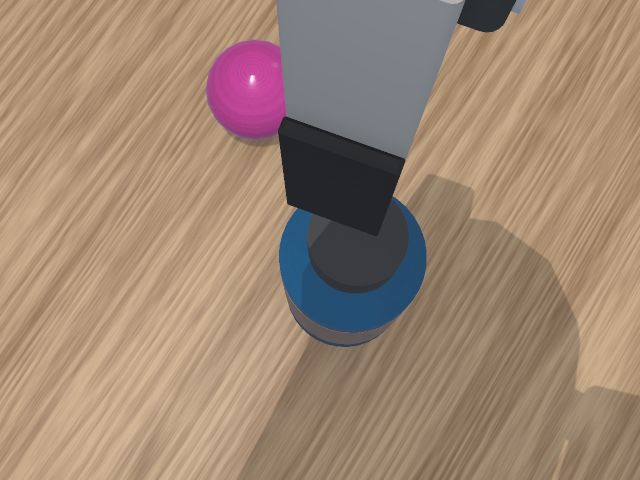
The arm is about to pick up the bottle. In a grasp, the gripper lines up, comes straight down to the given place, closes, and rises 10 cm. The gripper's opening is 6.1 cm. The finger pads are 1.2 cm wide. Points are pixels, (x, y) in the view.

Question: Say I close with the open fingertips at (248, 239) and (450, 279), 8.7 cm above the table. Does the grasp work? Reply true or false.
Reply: true
